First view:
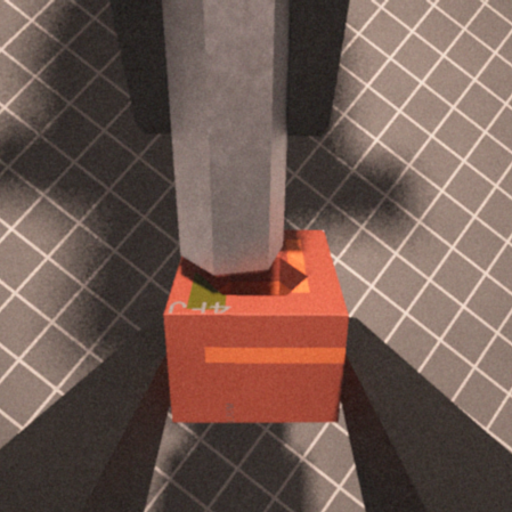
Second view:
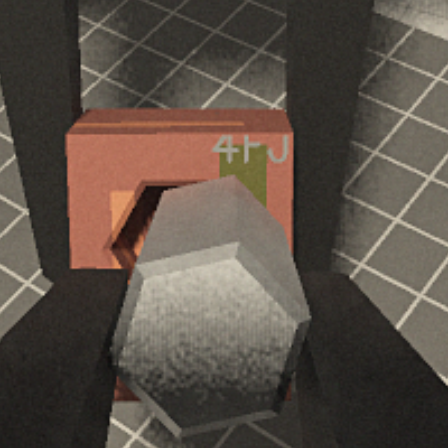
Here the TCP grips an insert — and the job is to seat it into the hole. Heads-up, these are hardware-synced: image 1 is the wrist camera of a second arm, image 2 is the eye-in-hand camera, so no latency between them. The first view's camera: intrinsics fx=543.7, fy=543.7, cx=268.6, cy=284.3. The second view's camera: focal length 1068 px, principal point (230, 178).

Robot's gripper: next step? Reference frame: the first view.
Swing the insert's rear end 4.6 degrees away from the camera, pivoting on its leading end. Turn it 12.7 degrees clockwise, as seen from its rear end. Shift the insert 4 mm right and 3 mm away from the camera. Then push it straight in.
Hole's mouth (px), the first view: (255, 271)
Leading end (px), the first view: (232, 255)
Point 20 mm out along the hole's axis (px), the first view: (255, 173)
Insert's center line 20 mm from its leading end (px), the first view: (231, 153)
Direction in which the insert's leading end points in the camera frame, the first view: [-0.02, 0.85, 0.52]
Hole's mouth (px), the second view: (183, 250)
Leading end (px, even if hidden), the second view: (213, 241)
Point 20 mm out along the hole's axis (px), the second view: (178, 294)
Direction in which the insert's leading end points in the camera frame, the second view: [-0.01, -0.13, 0.99]
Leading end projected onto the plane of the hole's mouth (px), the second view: (213, 232)
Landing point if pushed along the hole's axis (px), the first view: (233, 277)

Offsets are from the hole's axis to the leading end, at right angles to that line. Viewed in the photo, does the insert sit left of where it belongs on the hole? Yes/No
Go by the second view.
No
